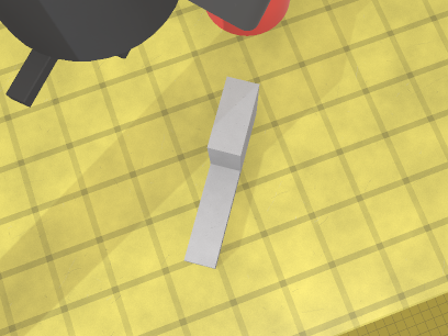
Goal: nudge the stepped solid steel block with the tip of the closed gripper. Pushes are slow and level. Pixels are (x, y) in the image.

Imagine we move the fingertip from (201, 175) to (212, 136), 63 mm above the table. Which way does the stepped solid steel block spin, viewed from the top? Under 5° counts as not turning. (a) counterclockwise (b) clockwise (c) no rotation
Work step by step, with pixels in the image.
In the image, it goes mostly up.
The center of mass is at (228, 151). Projected to the push's height, it's at (227, 139).
The push's line passes left of the center of mass.
Pushing up, left of the center of mass, turns it clockwise.
Answer: b
